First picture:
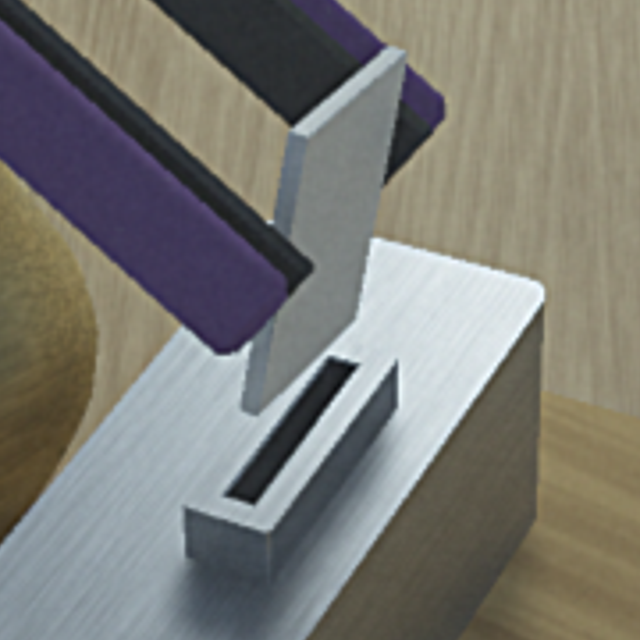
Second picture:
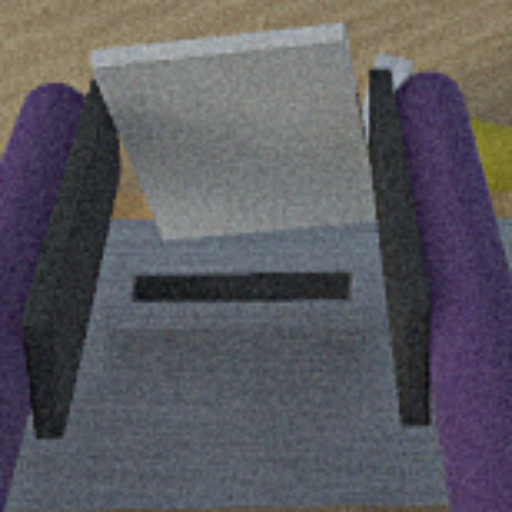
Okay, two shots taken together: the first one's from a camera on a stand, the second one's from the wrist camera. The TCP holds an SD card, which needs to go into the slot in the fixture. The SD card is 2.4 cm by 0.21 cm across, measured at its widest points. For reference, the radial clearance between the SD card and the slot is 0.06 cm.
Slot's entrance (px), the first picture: (292, 428)
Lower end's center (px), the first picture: (299, 365)
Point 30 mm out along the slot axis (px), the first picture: (288, 197)
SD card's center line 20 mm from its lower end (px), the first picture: (330, 196)
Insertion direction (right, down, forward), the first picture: [0.06, 0.79, 0.61]
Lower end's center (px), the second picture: (271, 222)
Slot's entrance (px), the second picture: (243, 285)
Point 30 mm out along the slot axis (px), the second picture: (246, 162)
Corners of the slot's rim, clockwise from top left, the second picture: (134, 273), (351, 271), (353, 298), (132, 300)
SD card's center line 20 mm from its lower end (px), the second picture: (239, 118)
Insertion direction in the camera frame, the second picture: [-0.04, 0.57, 0.82]
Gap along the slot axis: 11 mm
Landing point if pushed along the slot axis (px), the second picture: (269, 266)
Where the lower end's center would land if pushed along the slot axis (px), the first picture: (300, 451)
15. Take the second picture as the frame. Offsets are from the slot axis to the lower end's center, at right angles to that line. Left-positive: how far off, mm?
-3 mm
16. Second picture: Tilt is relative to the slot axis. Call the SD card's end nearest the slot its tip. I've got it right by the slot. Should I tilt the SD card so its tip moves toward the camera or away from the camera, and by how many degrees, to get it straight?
Tip away from the camera, 5°
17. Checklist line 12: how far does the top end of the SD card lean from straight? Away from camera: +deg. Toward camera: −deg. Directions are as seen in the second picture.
5°
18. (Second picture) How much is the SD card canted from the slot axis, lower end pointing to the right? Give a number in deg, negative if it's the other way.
11
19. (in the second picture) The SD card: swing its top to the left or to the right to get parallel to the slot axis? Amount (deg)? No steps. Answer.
11° right
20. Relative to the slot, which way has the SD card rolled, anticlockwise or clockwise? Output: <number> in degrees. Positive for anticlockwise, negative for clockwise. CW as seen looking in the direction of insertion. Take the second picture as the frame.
0
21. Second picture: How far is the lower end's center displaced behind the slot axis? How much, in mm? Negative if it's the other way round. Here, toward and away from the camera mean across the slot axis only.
3
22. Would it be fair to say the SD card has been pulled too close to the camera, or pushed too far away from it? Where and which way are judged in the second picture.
pushed
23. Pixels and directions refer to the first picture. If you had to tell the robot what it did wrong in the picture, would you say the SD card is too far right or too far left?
I'd say it's too far right.
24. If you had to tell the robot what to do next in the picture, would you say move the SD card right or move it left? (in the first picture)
I'd say move it left.
